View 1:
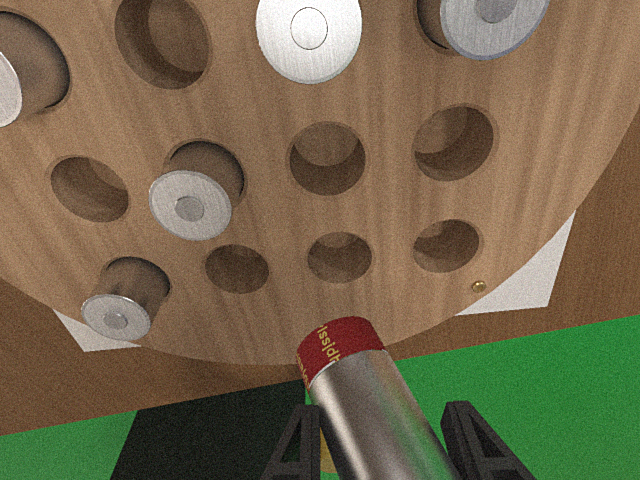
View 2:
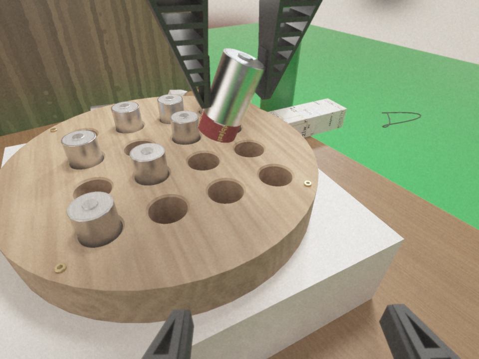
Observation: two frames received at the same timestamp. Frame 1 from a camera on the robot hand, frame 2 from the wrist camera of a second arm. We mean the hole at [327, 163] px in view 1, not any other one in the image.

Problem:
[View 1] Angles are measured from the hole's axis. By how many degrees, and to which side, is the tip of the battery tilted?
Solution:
19° to the left

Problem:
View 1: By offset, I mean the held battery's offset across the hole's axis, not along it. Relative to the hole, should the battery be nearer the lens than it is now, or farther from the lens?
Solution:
Nearer

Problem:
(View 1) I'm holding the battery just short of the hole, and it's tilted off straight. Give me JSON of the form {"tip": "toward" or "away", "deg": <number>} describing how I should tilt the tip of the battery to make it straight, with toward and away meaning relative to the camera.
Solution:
{"tip": "away", "deg": 7}
